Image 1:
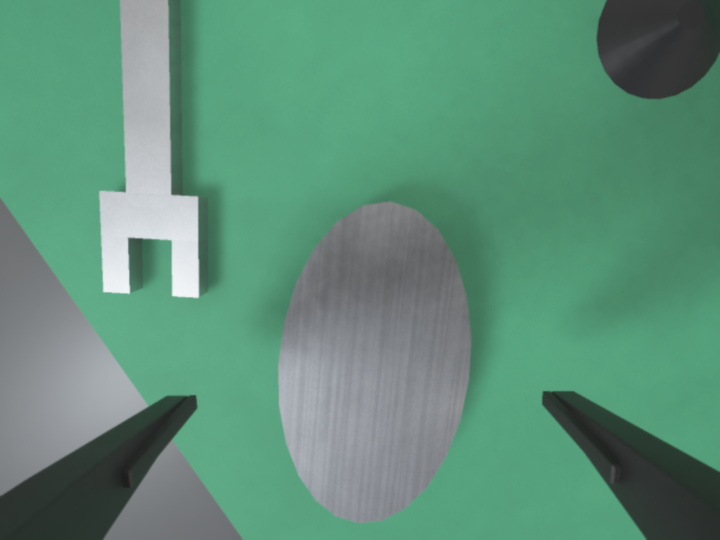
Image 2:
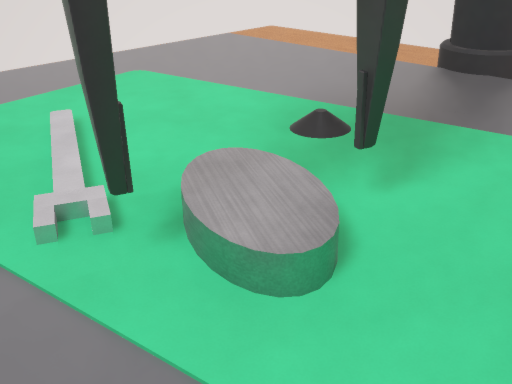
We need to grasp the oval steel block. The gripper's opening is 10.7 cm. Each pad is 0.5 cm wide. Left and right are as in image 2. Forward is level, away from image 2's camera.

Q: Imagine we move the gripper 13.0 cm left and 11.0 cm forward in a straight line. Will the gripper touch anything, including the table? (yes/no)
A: no
